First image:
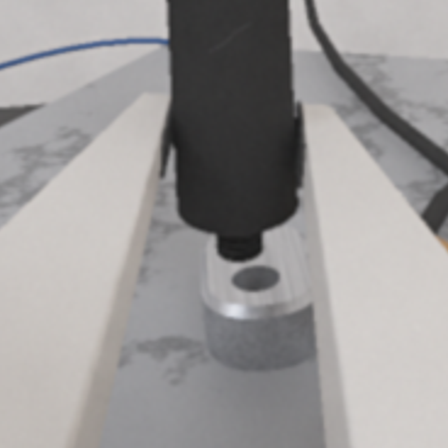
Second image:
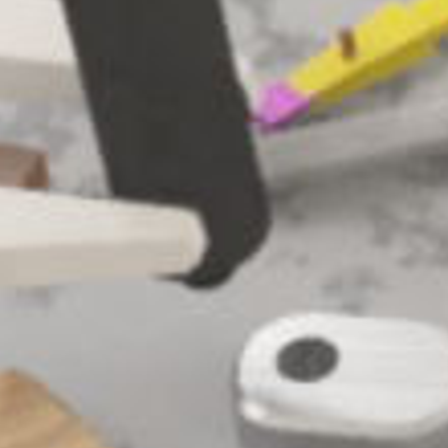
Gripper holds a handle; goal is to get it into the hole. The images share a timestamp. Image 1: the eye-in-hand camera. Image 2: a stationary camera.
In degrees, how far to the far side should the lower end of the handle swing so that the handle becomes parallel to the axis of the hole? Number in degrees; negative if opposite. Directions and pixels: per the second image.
-1

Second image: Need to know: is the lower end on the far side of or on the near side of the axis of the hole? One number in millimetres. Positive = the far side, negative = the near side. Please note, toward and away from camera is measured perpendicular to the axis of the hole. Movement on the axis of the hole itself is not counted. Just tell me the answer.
+9

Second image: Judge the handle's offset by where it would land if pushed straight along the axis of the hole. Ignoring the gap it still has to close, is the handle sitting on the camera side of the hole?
No

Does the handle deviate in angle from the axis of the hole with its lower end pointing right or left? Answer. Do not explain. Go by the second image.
Right

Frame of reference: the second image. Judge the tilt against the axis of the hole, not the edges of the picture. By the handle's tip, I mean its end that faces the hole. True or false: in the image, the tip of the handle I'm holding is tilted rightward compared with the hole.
True

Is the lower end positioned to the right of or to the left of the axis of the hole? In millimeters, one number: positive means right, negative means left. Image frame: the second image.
-14

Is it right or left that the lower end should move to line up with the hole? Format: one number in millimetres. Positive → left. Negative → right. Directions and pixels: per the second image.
-14

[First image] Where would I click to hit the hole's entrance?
(255, 278)

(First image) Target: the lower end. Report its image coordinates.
(240, 250)

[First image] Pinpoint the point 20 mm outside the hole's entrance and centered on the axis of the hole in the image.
(248, 194)

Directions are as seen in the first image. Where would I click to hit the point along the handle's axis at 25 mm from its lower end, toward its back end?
(234, 135)

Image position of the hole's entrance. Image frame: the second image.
(307, 359)

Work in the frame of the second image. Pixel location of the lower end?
(207, 271)

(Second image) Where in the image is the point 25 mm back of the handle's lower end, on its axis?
(180, 162)

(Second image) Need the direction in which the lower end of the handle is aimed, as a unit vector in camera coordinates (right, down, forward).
[0.09, 0.70, 0.71]

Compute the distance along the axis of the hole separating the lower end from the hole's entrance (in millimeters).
15

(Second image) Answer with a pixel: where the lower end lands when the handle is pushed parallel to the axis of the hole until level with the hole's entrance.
(219, 337)

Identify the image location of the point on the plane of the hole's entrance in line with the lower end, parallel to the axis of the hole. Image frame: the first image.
(246, 320)
